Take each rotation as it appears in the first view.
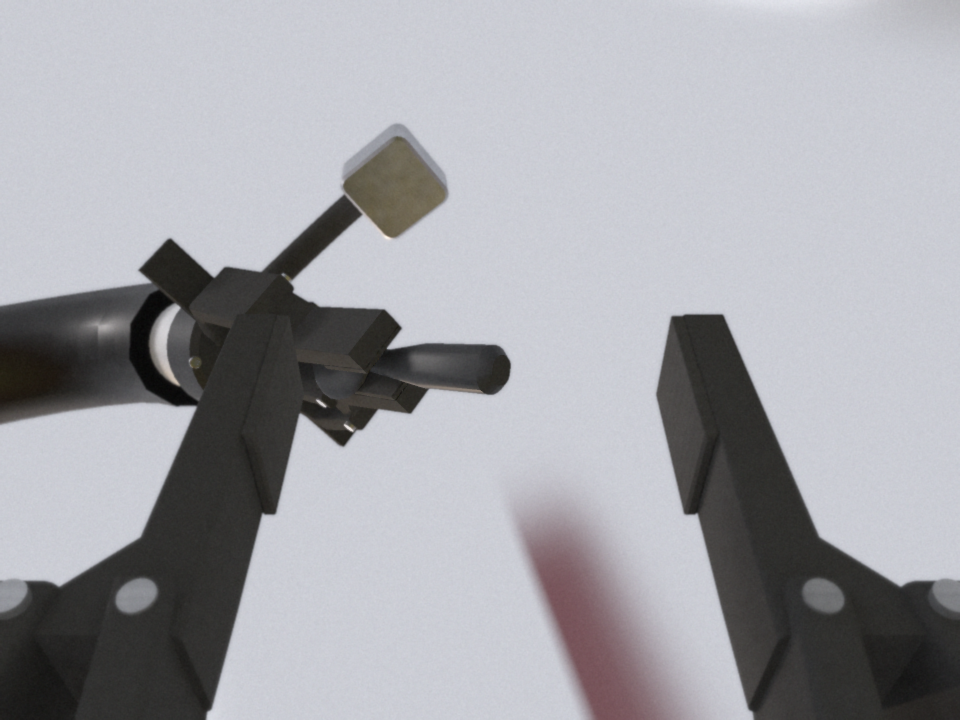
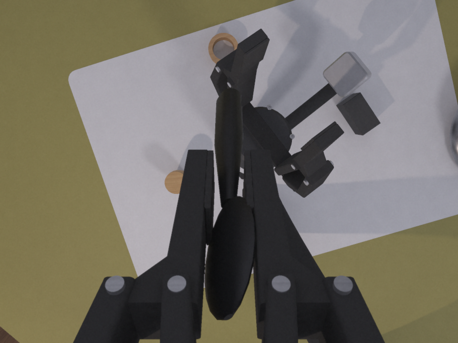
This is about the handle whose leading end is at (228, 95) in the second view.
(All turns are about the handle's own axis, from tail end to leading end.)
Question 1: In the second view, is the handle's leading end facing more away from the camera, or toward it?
Away
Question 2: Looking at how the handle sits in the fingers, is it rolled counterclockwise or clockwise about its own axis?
Counterclockwise
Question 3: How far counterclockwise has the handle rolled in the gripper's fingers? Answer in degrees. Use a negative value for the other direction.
32
